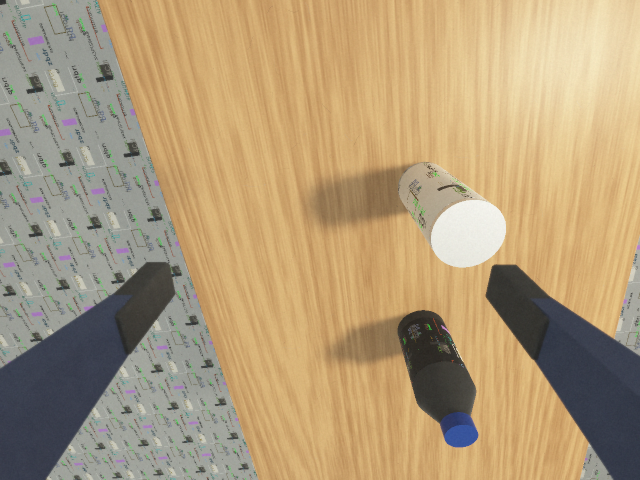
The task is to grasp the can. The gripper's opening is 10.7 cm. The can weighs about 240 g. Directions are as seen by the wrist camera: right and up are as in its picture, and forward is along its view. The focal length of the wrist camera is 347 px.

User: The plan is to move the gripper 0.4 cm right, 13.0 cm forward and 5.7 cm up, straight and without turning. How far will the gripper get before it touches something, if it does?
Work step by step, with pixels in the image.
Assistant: Path of the gripper's tip: (328, 279) to (329, 178)
Height above the table: 26.5 cm to 12.3 cm
Nothing is in the way.
Answer: All the way

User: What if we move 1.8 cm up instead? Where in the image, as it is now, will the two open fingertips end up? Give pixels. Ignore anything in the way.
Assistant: (173, 227) and (487, 228)

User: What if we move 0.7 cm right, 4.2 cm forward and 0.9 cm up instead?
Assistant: (227, 249) and (459, 251)

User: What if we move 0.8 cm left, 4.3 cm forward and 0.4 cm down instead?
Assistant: (196, 276) and (426, 278)

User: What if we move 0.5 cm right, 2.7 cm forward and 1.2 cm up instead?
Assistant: (211, 242) and (467, 243)
